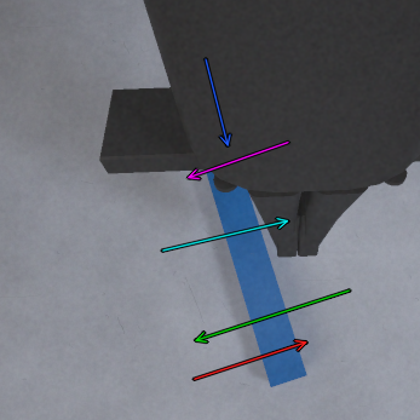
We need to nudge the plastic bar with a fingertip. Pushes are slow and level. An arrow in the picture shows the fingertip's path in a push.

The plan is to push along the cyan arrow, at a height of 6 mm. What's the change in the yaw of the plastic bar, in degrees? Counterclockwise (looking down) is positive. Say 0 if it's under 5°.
-34

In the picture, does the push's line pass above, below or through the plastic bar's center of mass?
Above it

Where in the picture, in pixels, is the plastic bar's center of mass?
(248, 251)

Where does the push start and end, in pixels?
From (162, 250) to (287, 221)
